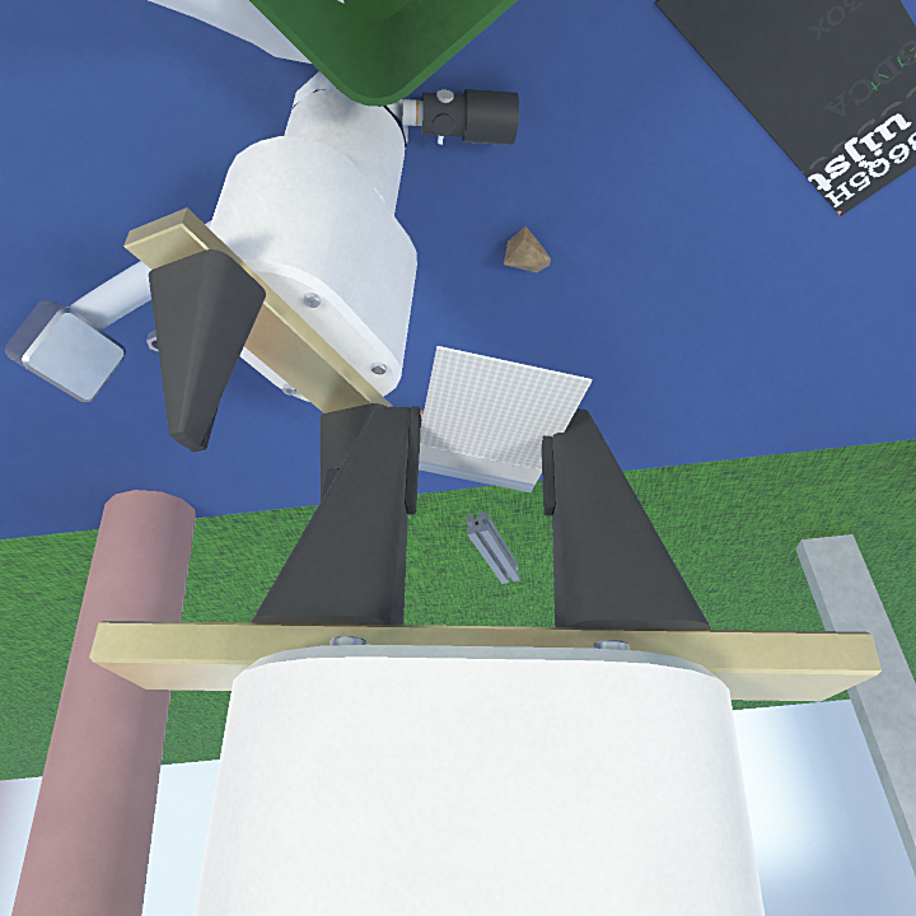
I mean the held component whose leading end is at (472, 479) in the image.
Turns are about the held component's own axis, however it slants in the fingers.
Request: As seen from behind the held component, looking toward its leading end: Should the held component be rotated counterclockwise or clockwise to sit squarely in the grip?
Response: Counterclockwise

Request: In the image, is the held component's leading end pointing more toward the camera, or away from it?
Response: Away

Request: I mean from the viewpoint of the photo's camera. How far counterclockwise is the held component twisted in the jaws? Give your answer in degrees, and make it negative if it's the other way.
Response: -8

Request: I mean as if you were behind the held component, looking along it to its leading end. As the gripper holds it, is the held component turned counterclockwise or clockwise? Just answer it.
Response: Clockwise

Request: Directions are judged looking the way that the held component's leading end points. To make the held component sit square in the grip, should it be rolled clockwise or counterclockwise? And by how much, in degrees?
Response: 8 degrees counterclockwise
